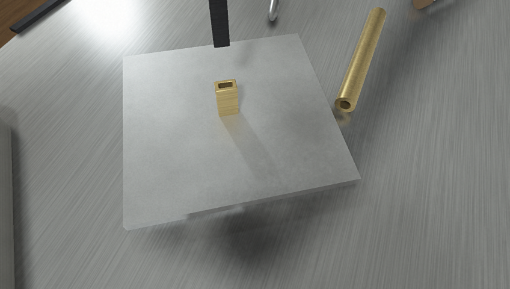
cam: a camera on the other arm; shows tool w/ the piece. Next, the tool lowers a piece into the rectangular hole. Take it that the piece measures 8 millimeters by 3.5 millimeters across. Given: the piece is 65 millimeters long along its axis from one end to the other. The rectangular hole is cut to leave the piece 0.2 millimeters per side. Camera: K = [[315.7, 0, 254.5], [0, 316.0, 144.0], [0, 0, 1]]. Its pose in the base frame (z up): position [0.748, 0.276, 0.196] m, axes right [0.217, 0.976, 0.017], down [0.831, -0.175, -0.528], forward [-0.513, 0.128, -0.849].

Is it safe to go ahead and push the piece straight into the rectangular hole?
Not yet. Swing the piece's rear end 2° to the near side, pivoting on its tip. Then slide it straight in.
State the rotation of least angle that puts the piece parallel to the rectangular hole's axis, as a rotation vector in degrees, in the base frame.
[0, 2, 0]
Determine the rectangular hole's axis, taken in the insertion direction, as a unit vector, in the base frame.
[0.00, 0.00, -1.00]
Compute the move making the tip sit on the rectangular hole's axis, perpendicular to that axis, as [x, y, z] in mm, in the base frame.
[0.0, 0.1, 0.0]
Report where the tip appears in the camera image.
(221, 45)
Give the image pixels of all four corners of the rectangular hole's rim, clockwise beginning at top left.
(217, 83), (232, 81), (233, 86), (218, 88)
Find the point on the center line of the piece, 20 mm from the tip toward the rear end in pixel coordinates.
(218, 8)
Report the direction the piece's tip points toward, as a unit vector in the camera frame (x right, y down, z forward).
[-0.01, 0.56, 0.83]
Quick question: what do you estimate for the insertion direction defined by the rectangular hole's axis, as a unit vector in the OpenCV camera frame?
[-0.02, 0.53, 0.85]
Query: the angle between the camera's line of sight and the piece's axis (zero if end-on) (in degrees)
52°
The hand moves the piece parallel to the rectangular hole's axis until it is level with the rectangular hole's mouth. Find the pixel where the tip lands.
(225, 84)
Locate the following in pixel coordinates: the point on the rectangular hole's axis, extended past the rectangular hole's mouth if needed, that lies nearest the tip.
(222, 45)
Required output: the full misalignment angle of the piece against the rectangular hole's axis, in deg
2°
